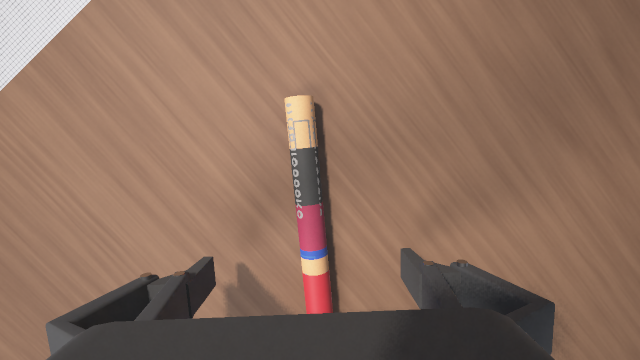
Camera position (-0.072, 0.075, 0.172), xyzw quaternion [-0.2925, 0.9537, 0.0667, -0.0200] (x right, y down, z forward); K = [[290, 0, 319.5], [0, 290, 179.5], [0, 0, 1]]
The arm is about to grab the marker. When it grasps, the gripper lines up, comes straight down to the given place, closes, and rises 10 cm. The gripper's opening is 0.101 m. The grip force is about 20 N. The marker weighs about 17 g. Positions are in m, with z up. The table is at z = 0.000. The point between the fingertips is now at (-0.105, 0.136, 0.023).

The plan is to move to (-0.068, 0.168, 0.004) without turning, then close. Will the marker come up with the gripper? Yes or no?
No

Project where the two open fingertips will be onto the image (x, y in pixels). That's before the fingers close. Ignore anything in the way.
(147, 267) and (312, 260)

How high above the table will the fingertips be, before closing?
0.004 m

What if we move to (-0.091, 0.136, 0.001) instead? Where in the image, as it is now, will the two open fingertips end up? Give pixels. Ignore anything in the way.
(208, 243) and (372, 236)

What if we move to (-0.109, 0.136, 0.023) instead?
(222, 275) and (407, 267)

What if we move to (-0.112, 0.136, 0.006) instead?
(235, 264) and (402, 257)
